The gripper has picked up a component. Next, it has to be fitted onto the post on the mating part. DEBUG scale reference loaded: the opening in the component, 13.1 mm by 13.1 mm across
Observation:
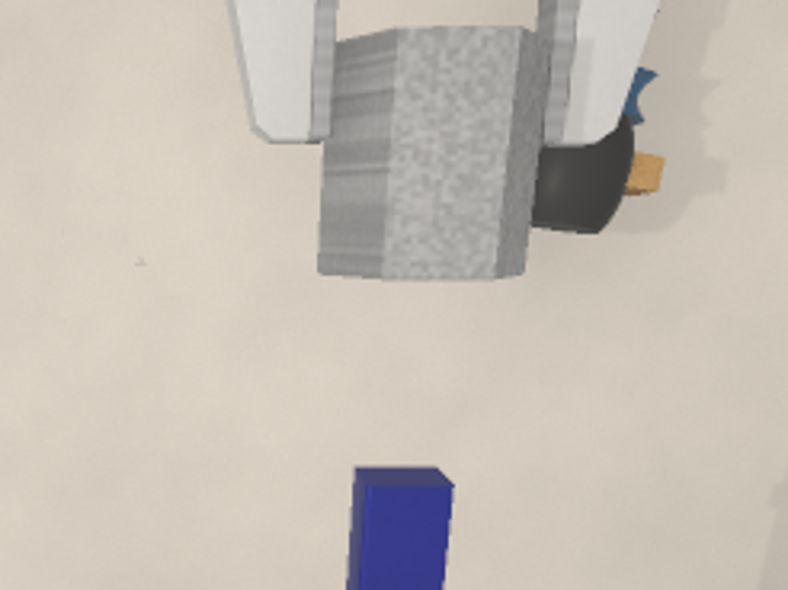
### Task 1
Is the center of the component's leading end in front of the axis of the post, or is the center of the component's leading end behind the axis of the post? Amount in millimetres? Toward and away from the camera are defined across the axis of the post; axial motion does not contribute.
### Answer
in front, 15.3 mm

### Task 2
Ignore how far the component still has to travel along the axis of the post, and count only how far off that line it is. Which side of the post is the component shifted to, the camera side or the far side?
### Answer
The camera side, 15.3 mm.

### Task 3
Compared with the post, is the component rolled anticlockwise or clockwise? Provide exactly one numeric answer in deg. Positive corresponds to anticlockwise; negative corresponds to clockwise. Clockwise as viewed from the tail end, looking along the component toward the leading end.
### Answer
28

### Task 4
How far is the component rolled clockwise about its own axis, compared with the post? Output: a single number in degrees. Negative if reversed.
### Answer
-28

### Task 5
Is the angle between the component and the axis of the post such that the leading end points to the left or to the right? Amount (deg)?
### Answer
0°
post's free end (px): [402, 475]
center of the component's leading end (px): [420, 275]
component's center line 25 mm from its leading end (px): [439, 47]
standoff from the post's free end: 29.0 mm
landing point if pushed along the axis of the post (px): [401, 501]
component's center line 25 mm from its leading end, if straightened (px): [439, 47]
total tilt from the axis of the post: 0°
